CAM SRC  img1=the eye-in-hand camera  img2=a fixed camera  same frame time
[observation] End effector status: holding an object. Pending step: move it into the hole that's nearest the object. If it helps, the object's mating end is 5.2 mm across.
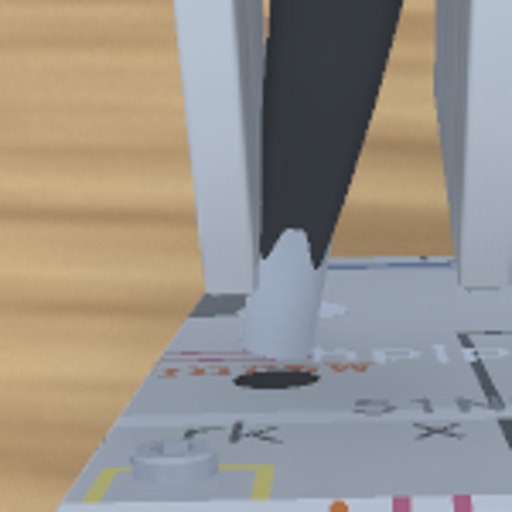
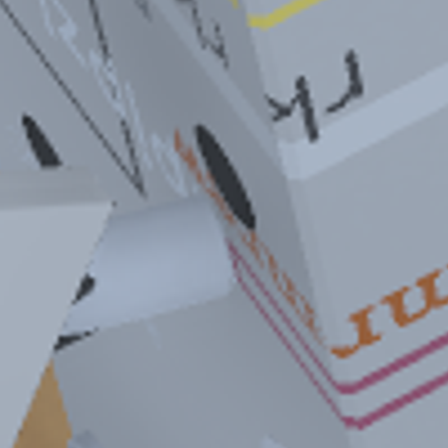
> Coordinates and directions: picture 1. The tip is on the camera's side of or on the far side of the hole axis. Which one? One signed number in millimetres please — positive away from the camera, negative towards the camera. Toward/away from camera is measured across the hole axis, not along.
+4
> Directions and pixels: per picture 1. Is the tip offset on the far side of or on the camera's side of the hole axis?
Far side
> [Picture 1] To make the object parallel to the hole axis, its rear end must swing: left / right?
Left
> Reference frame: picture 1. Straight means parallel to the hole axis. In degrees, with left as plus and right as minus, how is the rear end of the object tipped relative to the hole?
-11°
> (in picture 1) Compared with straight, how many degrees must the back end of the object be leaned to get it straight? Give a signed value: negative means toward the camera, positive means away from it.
+7°
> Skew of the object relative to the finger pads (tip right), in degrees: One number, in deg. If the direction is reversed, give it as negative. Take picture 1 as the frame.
-11
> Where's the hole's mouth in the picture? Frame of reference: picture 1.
[276, 379]
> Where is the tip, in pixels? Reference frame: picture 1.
[275, 348]
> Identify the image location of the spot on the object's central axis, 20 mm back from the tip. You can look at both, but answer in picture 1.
[324, 69]
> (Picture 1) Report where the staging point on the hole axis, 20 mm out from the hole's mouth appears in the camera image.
[266, 83]
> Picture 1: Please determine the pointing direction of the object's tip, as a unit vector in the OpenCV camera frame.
[-0.17, 0.92, 0.35]
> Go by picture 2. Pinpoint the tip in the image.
[216, 243]
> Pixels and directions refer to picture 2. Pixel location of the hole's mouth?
[225, 177]
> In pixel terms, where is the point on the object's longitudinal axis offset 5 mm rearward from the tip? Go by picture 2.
[119, 269]
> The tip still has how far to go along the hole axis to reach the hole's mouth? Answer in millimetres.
1 mm
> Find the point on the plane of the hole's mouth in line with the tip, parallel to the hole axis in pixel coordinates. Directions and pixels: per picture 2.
[240, 231]
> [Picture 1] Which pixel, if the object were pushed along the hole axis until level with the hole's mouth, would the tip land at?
[276, 367]
